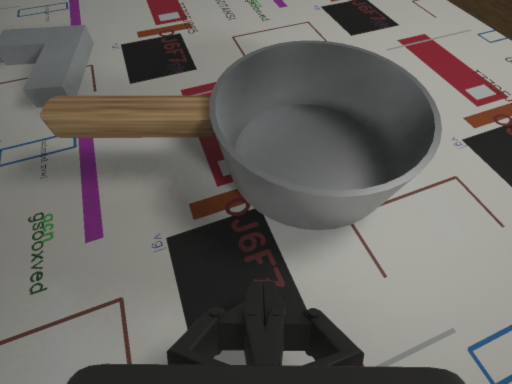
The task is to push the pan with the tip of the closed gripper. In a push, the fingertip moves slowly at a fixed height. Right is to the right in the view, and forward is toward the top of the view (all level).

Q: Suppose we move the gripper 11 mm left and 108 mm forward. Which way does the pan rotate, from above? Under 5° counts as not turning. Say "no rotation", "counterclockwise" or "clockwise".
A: clockwise

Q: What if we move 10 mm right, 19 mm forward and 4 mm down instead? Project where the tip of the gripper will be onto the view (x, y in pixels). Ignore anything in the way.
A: [280, 259]

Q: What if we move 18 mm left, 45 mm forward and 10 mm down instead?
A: [231, 221]

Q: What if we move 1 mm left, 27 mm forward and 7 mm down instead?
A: [260, 248]
